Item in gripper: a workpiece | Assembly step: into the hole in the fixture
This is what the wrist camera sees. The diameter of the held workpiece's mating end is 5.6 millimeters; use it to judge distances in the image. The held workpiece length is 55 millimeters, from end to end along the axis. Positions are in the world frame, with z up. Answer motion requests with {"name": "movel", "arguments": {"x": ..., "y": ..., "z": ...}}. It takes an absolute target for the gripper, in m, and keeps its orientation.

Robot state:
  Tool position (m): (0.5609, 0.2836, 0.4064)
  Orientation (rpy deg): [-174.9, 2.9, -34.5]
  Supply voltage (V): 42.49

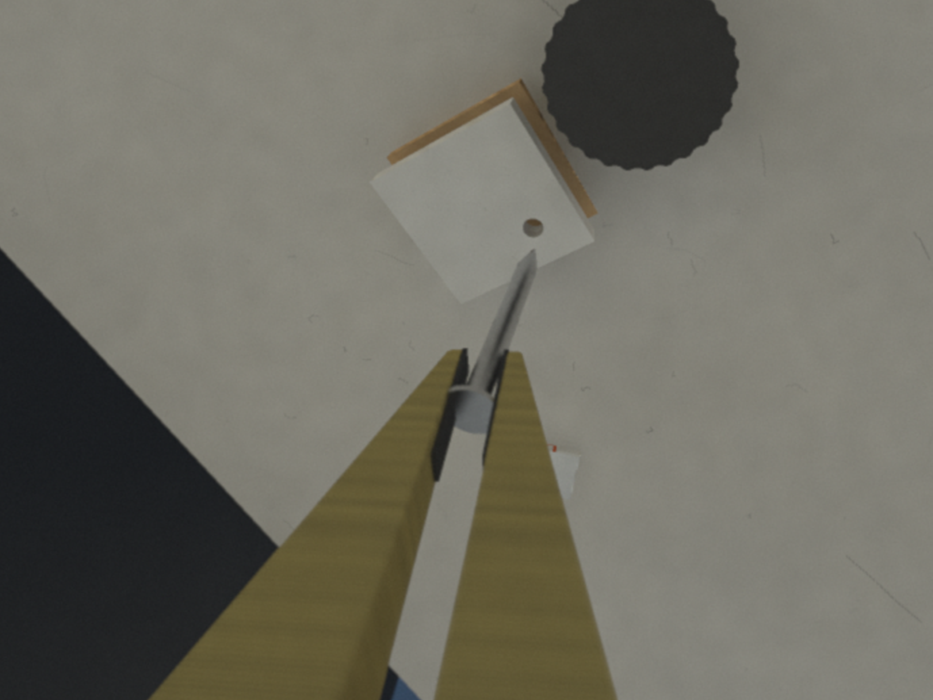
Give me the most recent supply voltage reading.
42.49 V
